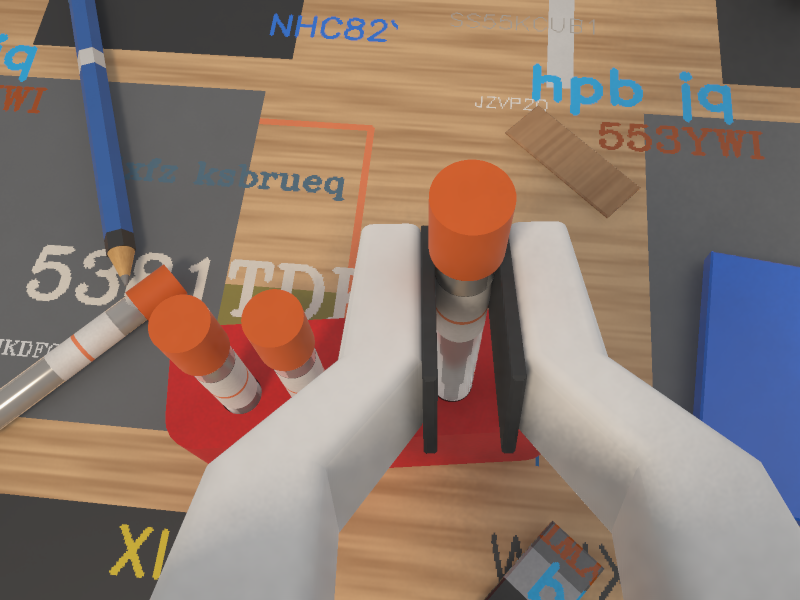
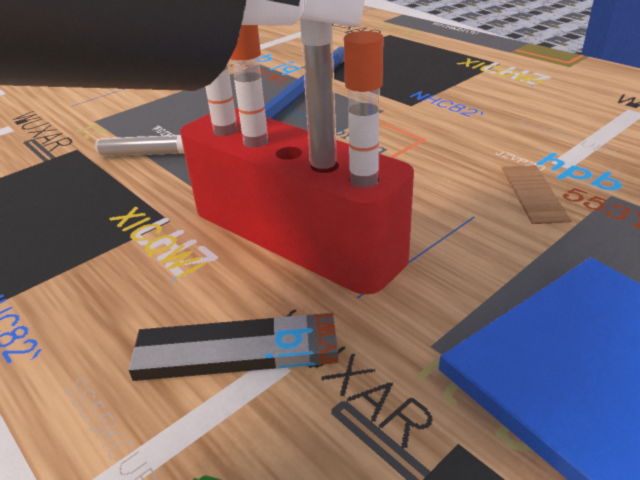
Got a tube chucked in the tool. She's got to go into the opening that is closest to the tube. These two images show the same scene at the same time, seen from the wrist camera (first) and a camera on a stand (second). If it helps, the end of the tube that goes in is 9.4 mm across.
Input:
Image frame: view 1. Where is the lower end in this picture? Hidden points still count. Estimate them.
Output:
(452, 382)
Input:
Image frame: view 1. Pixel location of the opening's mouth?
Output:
(451, 381)
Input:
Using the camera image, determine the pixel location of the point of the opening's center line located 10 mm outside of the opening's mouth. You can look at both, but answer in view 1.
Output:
(453, 369)
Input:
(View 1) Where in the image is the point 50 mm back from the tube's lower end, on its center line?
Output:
(461, 300)
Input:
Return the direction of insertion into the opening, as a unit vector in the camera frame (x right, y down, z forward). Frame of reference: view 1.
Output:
[0.03, 0.39, 0.92]
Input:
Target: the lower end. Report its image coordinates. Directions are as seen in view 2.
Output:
(323, 162)
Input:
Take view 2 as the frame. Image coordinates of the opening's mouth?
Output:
(324, 165)
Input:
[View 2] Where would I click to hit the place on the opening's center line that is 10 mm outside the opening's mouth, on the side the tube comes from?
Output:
(323, 140)
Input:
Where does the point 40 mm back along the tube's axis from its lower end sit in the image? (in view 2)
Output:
(317, 47)
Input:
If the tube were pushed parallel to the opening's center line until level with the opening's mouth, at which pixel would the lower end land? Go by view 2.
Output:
(323, 166)
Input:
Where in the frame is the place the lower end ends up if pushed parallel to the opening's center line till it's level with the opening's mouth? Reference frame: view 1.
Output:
(451, 384)
